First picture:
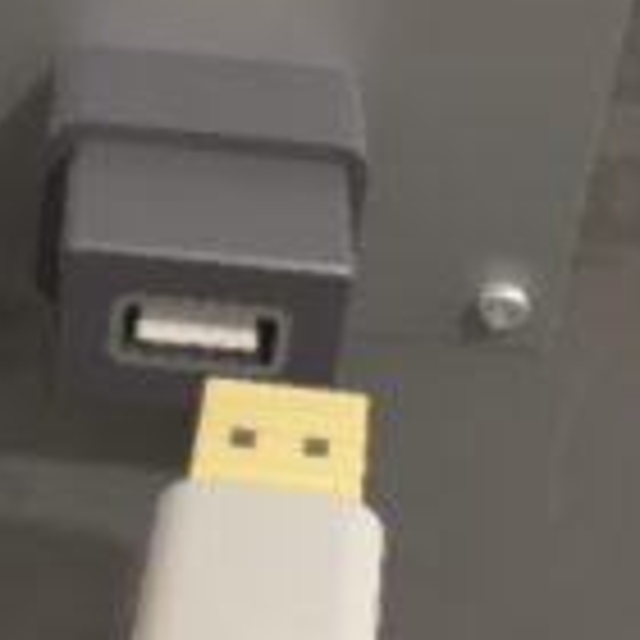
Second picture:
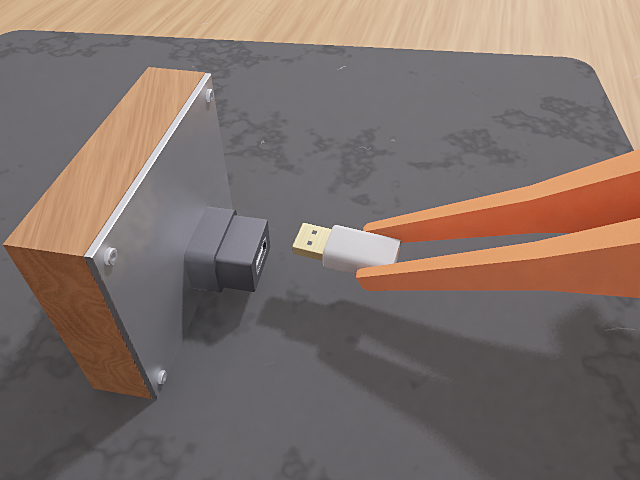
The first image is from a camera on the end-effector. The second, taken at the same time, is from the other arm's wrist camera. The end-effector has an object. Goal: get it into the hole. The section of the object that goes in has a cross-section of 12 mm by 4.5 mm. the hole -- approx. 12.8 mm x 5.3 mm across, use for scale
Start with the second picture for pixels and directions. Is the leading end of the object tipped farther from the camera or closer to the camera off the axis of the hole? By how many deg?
farther, 5°
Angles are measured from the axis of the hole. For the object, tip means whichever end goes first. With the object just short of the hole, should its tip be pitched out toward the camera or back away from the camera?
Out toward the camera
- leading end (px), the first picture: (286, 408)
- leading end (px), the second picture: (297, 237)
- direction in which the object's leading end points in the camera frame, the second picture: [-0.95, -0.23, 0.22]
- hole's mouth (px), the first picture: (198, 335)
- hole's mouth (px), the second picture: (261, 255)
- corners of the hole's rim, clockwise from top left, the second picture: (265, 238), (266, 248), (257, 272), (256, 263)
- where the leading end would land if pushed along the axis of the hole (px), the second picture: (264, 233)
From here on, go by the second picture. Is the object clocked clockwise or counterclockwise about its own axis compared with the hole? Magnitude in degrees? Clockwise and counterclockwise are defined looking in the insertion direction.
counterclockwise, 6°
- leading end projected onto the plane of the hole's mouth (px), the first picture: (280, 286)
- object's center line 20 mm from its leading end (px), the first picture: (256, 634)
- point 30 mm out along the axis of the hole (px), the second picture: (340, 266)
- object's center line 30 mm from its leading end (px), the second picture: (376, 256)
